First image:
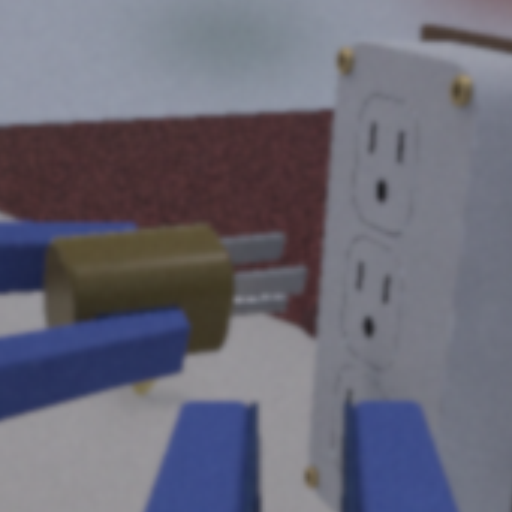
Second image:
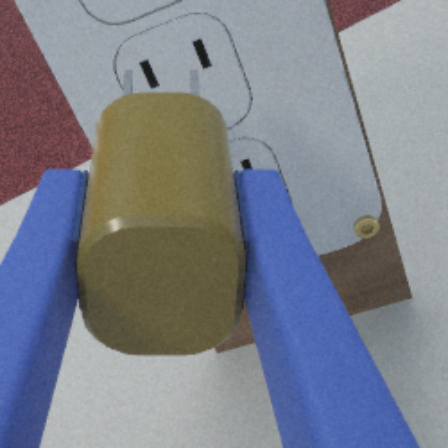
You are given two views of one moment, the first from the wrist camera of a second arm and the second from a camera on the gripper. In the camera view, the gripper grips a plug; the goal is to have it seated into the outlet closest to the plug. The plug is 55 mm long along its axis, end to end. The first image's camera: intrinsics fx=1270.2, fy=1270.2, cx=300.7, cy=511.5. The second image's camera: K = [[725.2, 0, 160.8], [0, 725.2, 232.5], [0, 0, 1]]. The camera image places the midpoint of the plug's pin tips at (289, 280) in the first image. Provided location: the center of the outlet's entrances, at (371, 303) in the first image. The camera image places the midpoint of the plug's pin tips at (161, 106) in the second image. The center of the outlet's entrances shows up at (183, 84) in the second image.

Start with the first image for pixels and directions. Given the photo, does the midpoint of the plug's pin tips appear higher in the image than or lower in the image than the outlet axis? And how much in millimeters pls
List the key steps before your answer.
Tip at (289, 280), outlet at (371, 303)
Gap along the axis ≈ 20.9 mm
Pushed straight in, it lands at (367, 276)
Its miss has a component of 27.7 px up in the image
Scale that way ≈ 4.23 px/mm
Offset = 27.7 / 4.23 = 6.5 mm
Final answer: 6.5 mm higher

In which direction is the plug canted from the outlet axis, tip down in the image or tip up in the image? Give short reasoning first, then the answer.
Tip at (289, 280)
50 mm back along its center line: (80, 303)
If it were straight, that would be at (80, 292)
The difference has a component of 10.8 px down in the image
At about 4.7 px/mm, that's 10.8 / 4.7 = 2.3 mm
Its tail end leans asin(2.3 / 50) = 3° that way, so its tip points up in the image
Final answer: up

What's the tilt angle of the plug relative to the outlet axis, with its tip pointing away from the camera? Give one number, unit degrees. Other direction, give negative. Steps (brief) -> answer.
If it were straight, the plug would be seen about 64° from end-on
It's seen about 65° from end-on
Its tail end leans 65 - 64 = 1° away from the camera, so its tip points toward the camera
Final answer: -1

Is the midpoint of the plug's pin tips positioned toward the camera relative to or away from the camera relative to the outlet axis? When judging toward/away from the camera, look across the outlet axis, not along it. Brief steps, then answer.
The first image: tip at (289, 280), outlet at (371, 303)
The second image: tip at (161, 106), outlet at (183, 84)
Let g be the gap along the axis, d the offset away from the first image's camera, and s the offset downward in the first image
s ≈ -6.5 mm
In the first image it looks 18.7 mm out along the axis: 0.87 g + 0.49 d + 0.01 s = 18.7
In the second image it looks -4.7 mm across the axis (right is positive): -0.8 d + 0.59 s = -4.7
Solving: g = 21.0 mm, d = 1.1 mm
Final answer: away

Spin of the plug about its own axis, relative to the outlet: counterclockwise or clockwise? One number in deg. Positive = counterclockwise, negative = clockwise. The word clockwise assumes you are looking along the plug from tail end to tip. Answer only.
-23

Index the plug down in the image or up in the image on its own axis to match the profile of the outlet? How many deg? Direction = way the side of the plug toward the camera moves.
23° up
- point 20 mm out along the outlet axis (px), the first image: (296, 308)
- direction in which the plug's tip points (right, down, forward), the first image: [0.90, -0.17, 0.40]
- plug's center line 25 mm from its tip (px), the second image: (161, 176)
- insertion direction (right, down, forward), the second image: [0.01, -0.58, 0.81]
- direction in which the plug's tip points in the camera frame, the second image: [0.00, -0.62, 0.78]
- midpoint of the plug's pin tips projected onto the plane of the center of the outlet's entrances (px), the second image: (162, 65)

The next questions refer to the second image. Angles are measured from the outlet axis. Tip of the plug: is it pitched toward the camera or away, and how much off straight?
Toward, 3°

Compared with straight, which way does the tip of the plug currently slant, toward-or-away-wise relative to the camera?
Toward the camera

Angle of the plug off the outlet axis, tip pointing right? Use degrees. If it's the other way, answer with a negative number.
-1

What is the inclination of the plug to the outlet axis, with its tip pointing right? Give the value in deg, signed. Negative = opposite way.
-1
